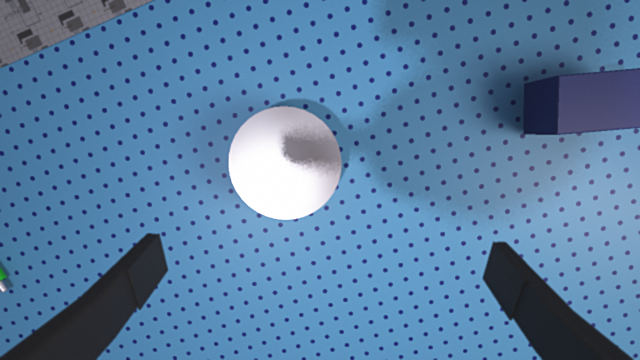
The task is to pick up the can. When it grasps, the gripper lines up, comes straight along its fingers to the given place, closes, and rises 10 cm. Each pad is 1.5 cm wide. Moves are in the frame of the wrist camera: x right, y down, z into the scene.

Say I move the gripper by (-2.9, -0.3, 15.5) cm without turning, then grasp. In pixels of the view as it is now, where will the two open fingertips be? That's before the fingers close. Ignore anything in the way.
(222, 206) and (352, 209)

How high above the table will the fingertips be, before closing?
1.3 cm

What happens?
It slips out as the fingers close.

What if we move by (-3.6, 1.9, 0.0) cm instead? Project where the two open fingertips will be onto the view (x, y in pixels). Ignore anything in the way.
(59, 308) and (379, 317)

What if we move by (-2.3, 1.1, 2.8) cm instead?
(145, 262) and (398, 268)

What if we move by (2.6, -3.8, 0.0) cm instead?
(239, 140) and (564, 146)

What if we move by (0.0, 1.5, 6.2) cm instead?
(221, 252) and (424, 257)
